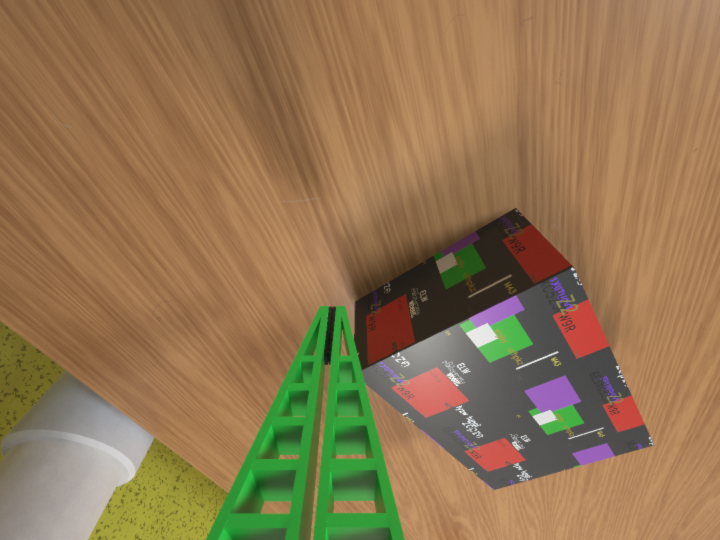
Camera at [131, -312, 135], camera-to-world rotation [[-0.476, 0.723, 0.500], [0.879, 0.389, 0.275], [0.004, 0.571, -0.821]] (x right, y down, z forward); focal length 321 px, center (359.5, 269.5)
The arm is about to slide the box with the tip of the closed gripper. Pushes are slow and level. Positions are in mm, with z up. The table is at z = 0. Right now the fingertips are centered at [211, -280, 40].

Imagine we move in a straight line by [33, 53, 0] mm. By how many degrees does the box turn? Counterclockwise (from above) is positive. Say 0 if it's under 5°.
15
